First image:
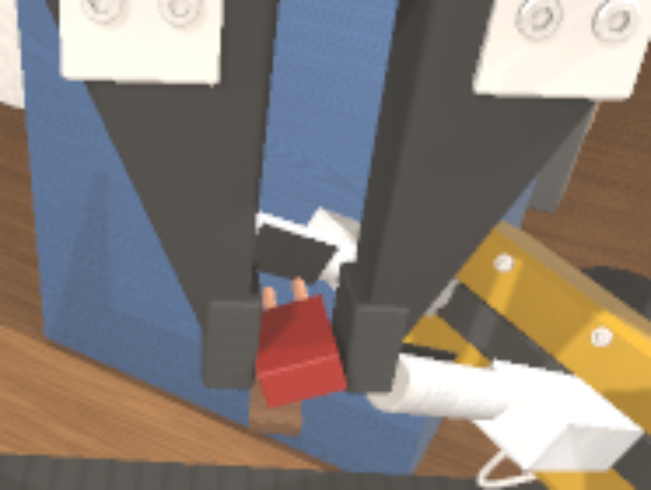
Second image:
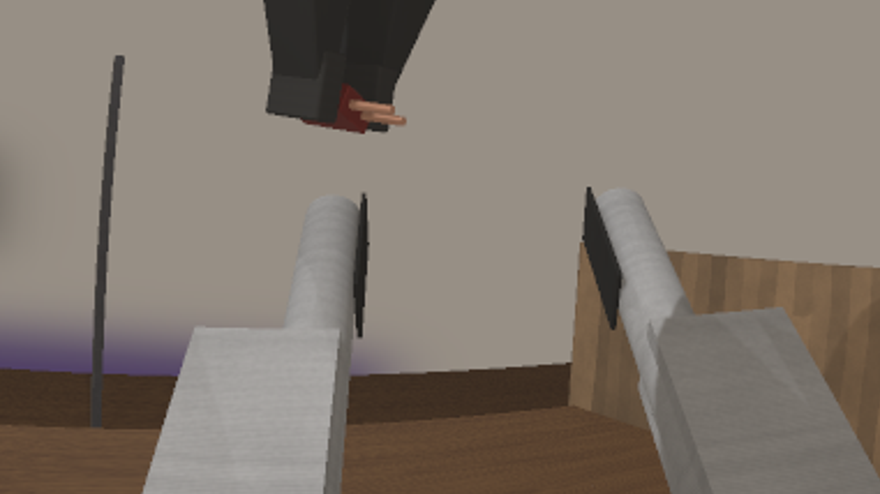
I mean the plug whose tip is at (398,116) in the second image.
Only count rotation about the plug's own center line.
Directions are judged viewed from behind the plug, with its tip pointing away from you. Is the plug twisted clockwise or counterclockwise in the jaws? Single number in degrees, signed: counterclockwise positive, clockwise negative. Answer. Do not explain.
20
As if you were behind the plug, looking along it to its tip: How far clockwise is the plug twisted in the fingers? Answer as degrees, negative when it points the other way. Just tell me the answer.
-20
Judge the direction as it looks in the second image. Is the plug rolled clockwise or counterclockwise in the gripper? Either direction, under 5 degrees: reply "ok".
clockwise
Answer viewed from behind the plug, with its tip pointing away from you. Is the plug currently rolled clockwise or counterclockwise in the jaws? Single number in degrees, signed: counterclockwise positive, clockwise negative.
20
